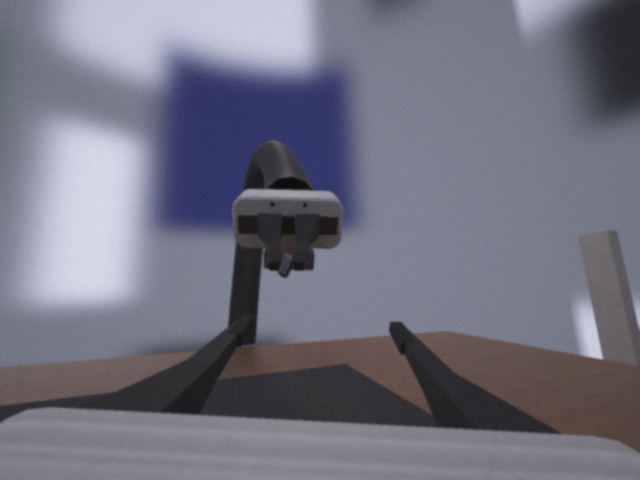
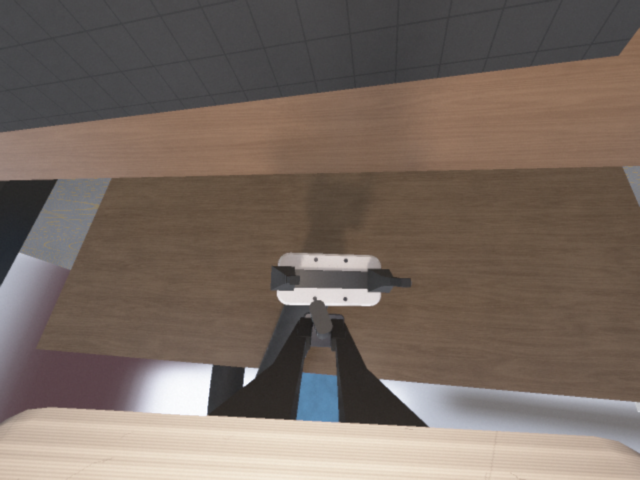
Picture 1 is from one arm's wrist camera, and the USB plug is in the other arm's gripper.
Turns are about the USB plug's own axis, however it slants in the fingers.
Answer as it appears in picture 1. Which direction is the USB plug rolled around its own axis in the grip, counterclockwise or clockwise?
clockwise

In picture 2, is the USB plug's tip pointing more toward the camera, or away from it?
away

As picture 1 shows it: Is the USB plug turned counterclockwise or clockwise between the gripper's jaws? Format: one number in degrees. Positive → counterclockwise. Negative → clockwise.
-23

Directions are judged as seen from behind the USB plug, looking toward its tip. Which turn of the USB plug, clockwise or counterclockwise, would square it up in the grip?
clockwise

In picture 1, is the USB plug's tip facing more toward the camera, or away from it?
toward
